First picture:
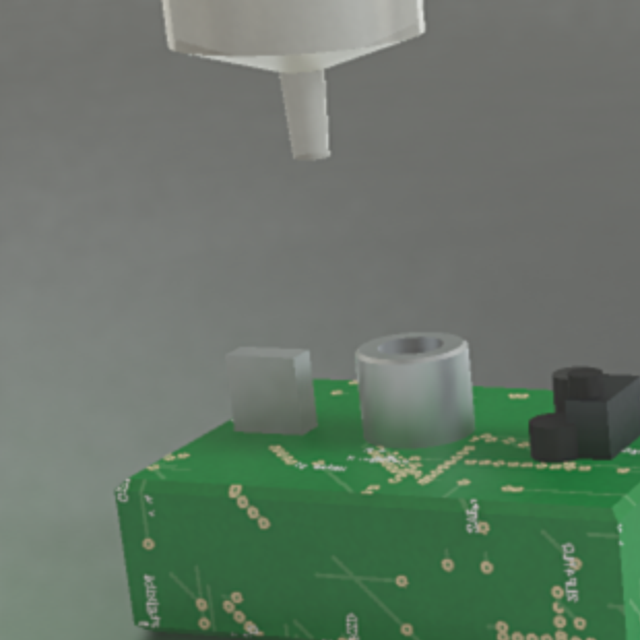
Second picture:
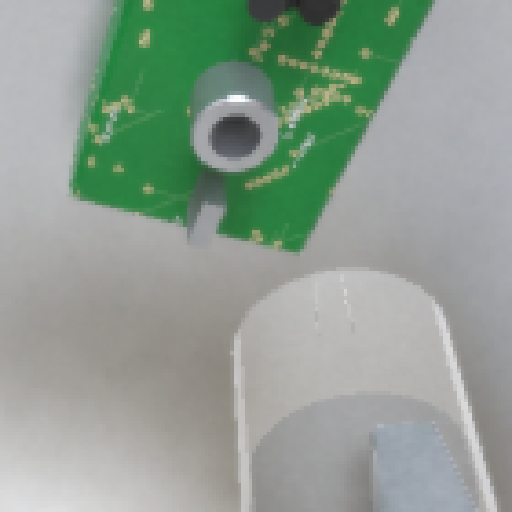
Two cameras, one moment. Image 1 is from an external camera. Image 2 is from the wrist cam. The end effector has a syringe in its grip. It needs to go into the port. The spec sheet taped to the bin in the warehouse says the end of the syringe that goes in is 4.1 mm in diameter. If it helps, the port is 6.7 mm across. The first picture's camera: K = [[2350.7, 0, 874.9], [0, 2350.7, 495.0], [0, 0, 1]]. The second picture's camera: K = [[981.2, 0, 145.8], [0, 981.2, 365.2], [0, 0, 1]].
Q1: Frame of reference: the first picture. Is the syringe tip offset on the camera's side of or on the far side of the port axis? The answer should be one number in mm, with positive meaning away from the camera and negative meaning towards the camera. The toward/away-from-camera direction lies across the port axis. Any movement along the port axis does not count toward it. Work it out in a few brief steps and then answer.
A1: The first picture: tip at [311, 156], port at [411, 345]
The second picture: tip at [327, 281], port at [235, 137]
Let g be the gap along the axis, d the offset away from the first picture's camera, and s the offset to the right in the first picture
s ≈ -7.6 mm
In the first picture it looks 18.6 mm out along the axis: 0.97 g + 0.25 d = 18.6
In the second picture it looks 9.7 mm across the axis (right is positive): -1.0 d - 0.08 s = 9.7
Solving: g = 21.5 mm, d = -9.1 mm
Answer: -9.1
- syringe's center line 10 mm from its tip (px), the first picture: [299, 50]
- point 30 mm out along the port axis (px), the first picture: [381, 50]
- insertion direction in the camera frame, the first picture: [0.03, 0.94, 0.33]
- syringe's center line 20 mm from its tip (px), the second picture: [348, 408]
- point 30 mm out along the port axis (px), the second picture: [246, 292]
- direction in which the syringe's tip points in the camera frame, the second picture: [0.02, -0.72, 0.69]
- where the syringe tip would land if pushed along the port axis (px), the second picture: [310, 174]
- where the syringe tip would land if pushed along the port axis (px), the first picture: [336, 376]

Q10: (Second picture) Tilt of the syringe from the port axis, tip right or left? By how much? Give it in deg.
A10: 0 degrees

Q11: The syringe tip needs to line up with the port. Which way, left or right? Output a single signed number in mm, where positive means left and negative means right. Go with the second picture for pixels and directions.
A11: 9.2

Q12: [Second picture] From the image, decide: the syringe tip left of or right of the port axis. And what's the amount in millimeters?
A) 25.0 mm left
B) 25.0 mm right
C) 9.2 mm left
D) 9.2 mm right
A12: D
